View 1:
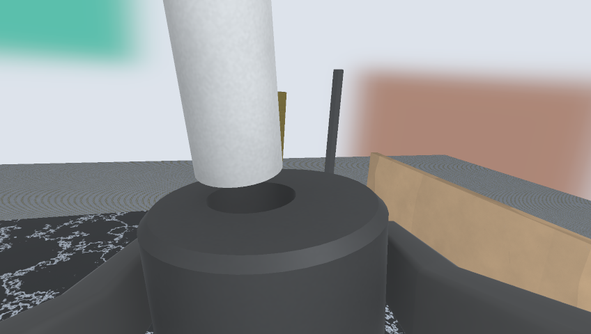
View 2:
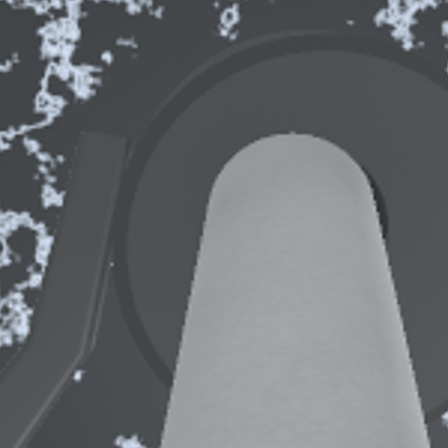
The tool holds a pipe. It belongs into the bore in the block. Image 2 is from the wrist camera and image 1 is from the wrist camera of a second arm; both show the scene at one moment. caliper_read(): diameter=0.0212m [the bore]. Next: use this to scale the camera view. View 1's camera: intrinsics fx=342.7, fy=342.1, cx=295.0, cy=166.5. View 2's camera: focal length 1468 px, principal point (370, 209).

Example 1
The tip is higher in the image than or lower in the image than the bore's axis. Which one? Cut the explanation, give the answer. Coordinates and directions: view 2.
Higher
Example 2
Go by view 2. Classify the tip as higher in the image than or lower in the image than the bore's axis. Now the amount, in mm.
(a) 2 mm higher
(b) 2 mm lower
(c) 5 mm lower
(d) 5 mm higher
a
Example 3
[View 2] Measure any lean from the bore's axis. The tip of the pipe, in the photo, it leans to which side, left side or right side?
right
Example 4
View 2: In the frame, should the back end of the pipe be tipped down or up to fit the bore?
up
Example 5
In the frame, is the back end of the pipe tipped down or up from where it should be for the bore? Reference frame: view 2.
down
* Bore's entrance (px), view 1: (251, 196)
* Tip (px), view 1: (239, 168)
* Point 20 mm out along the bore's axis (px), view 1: (244, 111)
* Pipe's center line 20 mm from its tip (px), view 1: (228, 82)
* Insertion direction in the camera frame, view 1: [0.04, 0.96, 0.26]
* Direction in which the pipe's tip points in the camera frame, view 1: [0.05, 0.92, 0.40]
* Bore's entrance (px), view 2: (305, 226)
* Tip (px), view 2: (292, 215)
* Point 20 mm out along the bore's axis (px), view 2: (316, 251)
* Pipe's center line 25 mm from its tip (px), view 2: (293, 277)
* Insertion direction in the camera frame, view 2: [-0.10, -0.13, 0.99]
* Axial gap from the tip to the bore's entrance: 6 mm
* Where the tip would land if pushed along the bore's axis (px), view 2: (289, 208)
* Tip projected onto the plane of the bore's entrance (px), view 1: (241, 193)
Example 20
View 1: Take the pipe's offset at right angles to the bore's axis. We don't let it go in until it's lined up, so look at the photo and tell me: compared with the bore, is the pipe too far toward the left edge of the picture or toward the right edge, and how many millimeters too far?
Toward the left edge, 2 mm
